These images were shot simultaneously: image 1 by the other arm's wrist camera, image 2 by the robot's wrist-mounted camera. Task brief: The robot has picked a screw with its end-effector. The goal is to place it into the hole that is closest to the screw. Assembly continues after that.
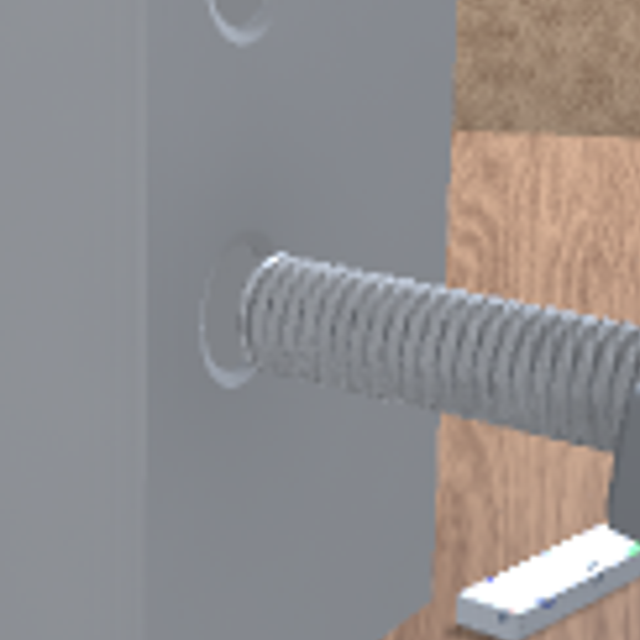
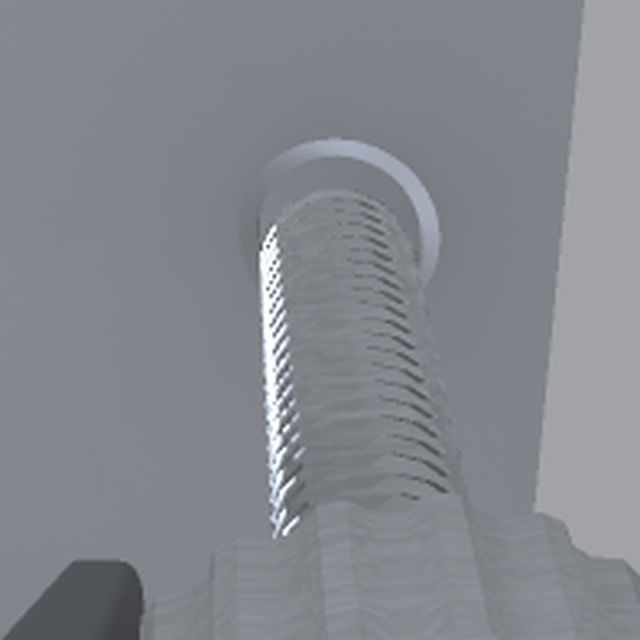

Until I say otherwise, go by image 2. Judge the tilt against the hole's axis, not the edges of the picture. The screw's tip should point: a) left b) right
b
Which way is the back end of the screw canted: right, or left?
It's canted right.
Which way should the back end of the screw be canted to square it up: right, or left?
It should be canted left.
